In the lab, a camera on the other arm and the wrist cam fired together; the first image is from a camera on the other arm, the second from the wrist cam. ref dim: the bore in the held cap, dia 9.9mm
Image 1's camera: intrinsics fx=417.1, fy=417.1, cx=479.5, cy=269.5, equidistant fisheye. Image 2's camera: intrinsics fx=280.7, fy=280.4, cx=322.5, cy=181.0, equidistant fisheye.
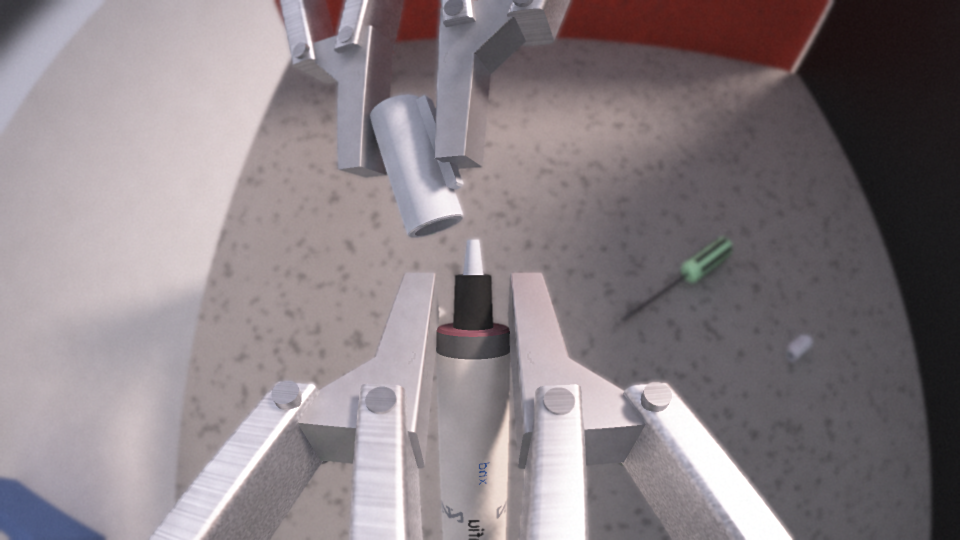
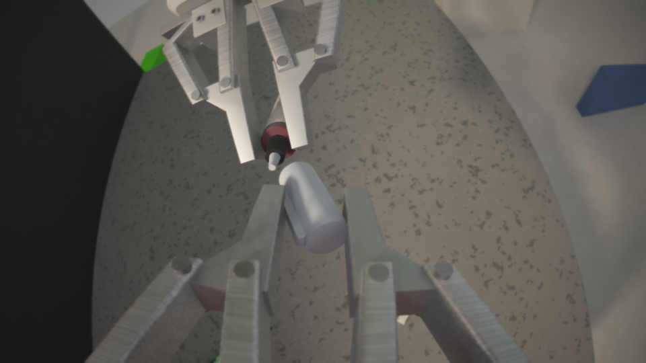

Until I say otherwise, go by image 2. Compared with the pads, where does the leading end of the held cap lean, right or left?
left

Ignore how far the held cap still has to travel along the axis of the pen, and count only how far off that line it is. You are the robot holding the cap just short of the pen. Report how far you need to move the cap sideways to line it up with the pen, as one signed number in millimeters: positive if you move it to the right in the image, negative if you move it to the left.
-9 mm

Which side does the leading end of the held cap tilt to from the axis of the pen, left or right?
left
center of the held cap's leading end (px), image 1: (436, 227)
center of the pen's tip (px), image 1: (473, 239)
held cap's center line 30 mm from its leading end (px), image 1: (397, 112)
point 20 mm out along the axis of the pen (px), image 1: (473, 145)
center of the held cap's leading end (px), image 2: (296, 176)
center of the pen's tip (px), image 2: (272, 167)
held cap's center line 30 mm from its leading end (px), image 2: (327, 236)
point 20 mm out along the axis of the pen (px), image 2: (262, 203)
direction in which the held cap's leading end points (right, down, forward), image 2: [-0.36, -0.57, 0.74]
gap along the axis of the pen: 3 mm
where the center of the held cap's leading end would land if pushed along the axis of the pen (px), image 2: (297, 172)
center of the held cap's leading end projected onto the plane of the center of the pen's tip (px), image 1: (436, 240)
